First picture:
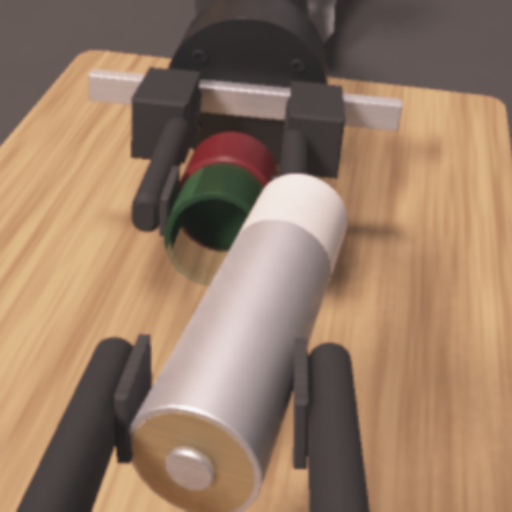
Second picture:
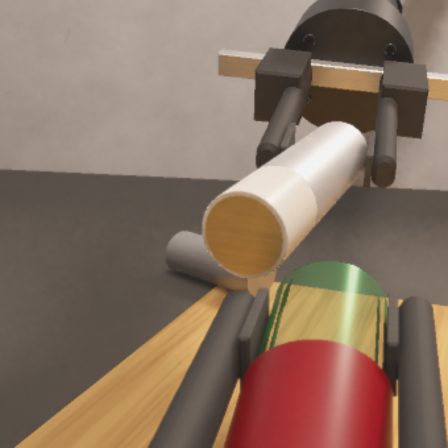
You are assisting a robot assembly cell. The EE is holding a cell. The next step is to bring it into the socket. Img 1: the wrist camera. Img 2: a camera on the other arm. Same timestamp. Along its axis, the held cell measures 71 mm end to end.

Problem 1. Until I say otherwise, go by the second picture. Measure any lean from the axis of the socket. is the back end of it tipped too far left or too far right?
right
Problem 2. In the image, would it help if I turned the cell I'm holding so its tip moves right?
Yes
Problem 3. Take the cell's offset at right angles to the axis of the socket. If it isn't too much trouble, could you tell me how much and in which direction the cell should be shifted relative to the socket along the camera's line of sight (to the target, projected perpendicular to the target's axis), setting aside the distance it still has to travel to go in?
6.7 mm away from the camera
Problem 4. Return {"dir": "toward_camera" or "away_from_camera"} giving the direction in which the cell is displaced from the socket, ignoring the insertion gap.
{"dir": "toward_camera"}
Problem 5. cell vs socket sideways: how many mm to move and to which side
22.7 mm, right
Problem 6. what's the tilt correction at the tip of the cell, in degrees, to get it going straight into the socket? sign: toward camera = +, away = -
-7.9°
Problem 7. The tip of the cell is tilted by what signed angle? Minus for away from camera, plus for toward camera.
+7.9°
